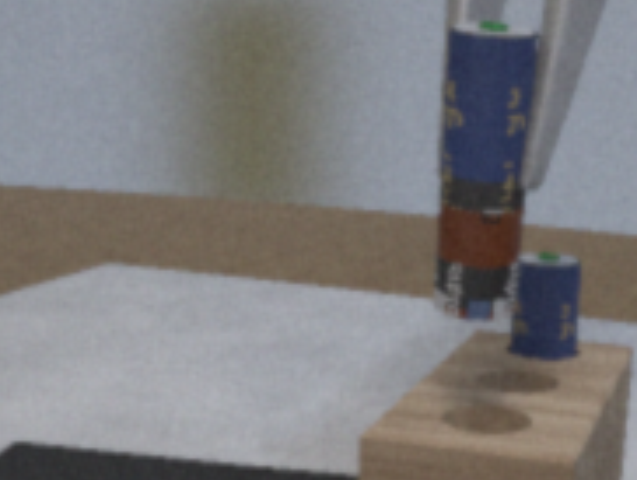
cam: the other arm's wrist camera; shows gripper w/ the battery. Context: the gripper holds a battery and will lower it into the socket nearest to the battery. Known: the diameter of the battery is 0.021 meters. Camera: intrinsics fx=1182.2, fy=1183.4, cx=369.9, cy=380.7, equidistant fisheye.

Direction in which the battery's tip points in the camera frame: [-0.04, 0.91, 0.42]
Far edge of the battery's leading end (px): (475, 292)
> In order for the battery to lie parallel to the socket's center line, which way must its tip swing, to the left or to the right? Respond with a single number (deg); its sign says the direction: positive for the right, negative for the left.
+2
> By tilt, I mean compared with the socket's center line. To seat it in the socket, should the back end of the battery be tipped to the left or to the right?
left
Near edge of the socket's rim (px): (486, 433)
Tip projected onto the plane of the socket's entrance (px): (469, 418)
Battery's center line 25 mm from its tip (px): (481, 211)
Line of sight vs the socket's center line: 72°
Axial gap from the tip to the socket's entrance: 29 mm
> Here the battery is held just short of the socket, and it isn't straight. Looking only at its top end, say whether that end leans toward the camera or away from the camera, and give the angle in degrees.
Toward the camera, 8°
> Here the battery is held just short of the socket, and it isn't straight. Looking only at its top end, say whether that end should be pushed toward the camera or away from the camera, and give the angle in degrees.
Away from the camera, 8°
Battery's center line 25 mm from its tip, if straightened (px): (478, 208)
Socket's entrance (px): (487, 419)
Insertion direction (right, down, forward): [-0.02, 0.96, 0.29]
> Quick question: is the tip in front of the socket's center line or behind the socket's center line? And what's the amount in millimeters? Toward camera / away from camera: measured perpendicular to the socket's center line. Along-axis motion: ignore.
Hard to tell from this view: probably between 4 mm in front and 9 mm behind. A closer look or another angle would help.
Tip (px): (474, 306)
